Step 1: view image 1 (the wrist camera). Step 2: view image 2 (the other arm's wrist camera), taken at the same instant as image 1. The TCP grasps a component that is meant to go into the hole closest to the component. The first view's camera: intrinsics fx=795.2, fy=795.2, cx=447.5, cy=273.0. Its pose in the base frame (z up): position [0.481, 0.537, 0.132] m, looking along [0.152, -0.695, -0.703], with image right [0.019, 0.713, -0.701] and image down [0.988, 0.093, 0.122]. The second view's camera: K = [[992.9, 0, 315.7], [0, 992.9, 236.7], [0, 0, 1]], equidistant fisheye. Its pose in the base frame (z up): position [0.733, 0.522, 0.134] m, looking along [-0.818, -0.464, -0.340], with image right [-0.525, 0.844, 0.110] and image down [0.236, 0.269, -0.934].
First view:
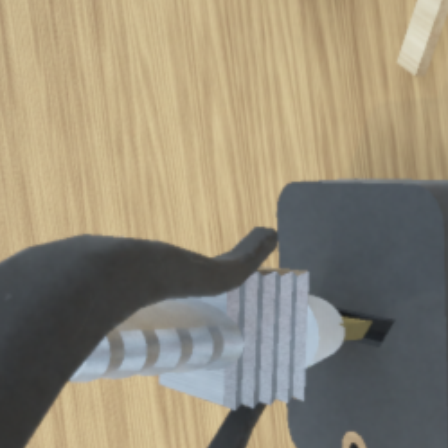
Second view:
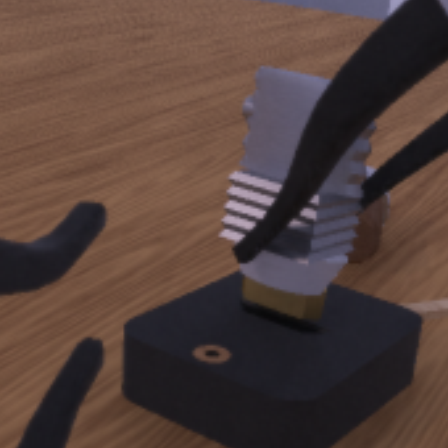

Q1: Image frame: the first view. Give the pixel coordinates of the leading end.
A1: (336, 324)
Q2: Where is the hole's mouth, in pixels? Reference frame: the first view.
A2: (349, 325)
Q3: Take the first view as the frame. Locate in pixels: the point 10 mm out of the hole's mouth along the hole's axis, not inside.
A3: (314, 332)
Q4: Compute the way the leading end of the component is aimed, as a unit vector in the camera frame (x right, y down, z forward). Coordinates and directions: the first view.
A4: [0.69, 0.00, 0.72]
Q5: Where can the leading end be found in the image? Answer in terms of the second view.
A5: (276, 307)
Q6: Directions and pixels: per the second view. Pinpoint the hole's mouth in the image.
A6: (279, 317)
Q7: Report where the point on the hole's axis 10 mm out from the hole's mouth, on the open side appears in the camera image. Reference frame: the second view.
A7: (282, 284)
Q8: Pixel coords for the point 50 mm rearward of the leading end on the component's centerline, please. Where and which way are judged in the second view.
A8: (308, 129)
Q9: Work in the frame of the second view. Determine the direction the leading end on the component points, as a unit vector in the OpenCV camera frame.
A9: [-0.18, 0.95, 0.24]
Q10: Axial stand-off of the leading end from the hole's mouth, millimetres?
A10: 3 mm
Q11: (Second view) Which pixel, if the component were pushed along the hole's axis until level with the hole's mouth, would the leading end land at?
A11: (275, 315)
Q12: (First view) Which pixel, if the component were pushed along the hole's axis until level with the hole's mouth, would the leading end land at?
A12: (345, 323)
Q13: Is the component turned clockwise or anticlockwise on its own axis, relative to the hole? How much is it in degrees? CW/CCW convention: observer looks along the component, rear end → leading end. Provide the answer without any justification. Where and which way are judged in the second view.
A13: Anticlockwise, 2 degrees
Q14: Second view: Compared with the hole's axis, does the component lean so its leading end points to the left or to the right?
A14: Left
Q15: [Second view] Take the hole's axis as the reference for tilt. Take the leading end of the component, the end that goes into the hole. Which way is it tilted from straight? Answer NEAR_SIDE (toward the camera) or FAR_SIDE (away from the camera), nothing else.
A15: NEAR_SIDE
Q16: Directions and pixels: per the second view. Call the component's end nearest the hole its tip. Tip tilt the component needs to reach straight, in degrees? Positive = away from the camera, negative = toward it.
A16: +6°
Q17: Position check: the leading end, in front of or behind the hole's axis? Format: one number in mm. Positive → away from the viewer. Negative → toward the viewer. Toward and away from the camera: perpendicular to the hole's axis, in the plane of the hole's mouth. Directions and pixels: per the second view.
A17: 1
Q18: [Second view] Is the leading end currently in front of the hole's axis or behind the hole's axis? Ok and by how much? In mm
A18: Behind, 1 mm
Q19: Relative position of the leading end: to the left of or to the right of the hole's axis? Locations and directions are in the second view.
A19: Left
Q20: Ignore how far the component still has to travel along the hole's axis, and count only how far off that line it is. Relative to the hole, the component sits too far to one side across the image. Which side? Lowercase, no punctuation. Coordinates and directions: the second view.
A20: left
